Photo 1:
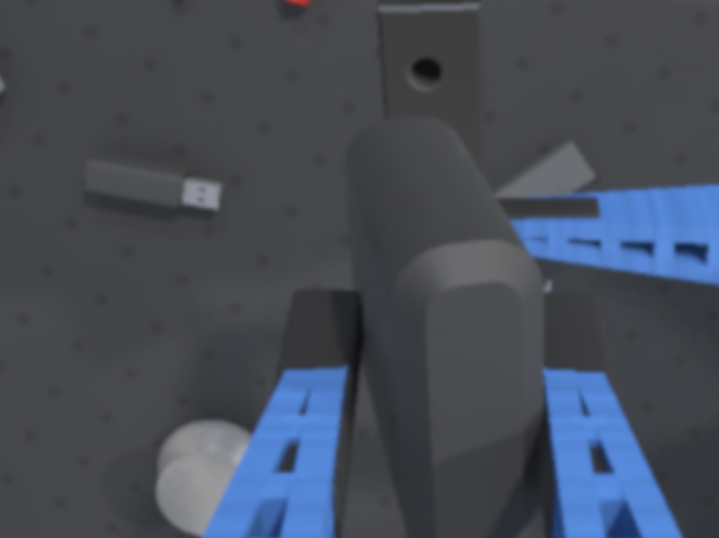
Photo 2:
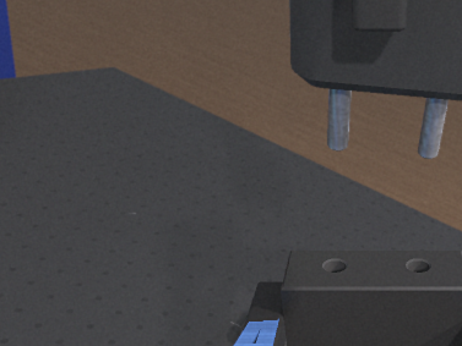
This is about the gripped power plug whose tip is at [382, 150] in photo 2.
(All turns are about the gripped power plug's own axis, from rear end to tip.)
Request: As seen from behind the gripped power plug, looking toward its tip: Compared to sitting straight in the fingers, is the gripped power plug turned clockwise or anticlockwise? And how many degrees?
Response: 3 degrees anticlockwise
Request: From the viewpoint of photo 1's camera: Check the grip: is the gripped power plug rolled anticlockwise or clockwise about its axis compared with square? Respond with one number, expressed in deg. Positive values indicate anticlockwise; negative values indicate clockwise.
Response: 3
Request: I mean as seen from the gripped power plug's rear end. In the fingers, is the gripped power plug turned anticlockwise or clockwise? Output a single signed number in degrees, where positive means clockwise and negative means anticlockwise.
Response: -3
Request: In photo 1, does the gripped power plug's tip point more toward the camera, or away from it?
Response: Away
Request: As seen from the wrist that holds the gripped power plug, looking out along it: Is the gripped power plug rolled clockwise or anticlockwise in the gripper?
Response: Anticlockwise
